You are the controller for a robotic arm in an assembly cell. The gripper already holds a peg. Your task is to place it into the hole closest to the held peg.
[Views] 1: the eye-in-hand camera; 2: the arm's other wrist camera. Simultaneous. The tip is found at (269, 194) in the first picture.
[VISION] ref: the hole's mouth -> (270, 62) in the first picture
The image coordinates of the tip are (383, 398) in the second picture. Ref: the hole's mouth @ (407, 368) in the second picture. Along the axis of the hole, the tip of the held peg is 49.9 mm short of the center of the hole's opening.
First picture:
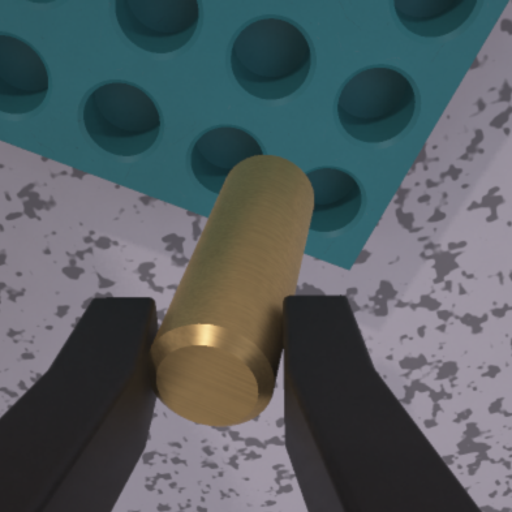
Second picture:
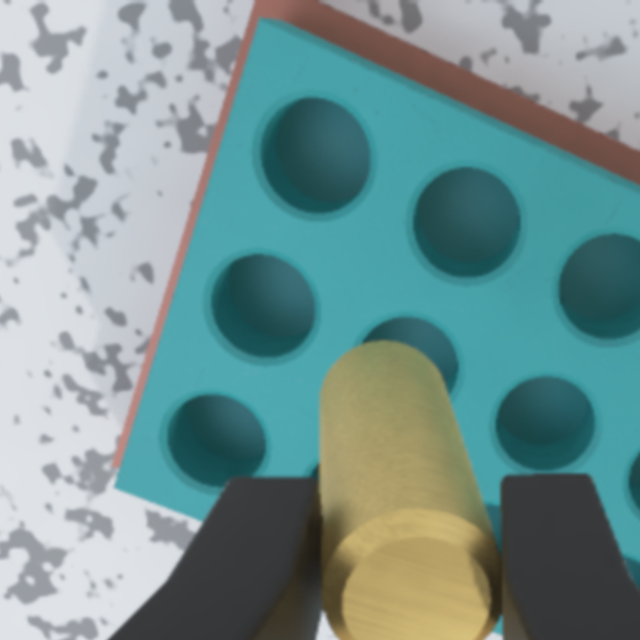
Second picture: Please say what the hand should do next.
Tilt the peg's rear end 8° left and 2° up in the image, pivoting on its tip. Shift the peg 9.4 mm down in the image. Then guide it straight in.
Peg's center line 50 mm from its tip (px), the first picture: (222, 340)
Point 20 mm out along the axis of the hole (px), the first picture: (270, 92)
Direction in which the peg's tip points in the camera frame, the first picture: [0.15, -0.60, 0.79]
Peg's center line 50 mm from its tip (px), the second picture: (408, 552)
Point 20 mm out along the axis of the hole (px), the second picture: (399, 399)
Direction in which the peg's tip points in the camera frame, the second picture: [-0.13, -0.45, 0.88]
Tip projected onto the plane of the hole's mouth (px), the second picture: (406, 320)
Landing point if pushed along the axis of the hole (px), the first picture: (270, 100)
